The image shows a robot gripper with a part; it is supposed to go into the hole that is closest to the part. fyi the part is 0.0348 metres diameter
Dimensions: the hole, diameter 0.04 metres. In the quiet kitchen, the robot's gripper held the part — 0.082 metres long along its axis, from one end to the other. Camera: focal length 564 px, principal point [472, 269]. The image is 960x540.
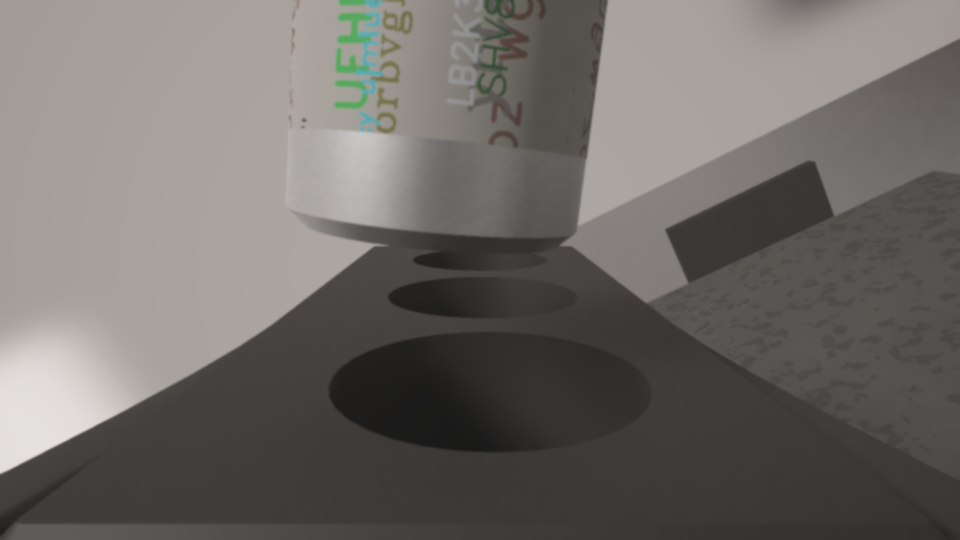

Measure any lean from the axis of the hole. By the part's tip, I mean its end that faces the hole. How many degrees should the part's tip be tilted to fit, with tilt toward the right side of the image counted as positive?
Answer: 6°
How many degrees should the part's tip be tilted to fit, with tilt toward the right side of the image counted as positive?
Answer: 6°
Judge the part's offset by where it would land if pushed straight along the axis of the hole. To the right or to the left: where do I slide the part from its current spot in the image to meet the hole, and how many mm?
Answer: To the right, 7.0 mm
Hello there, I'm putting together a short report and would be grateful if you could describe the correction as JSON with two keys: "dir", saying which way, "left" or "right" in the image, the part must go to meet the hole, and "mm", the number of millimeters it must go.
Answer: {"dir": "right", "mm": 7.0}
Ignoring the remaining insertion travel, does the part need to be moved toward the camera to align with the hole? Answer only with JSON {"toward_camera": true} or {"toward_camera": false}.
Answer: {"toward_camera": true}
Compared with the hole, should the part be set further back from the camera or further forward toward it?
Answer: Further forward
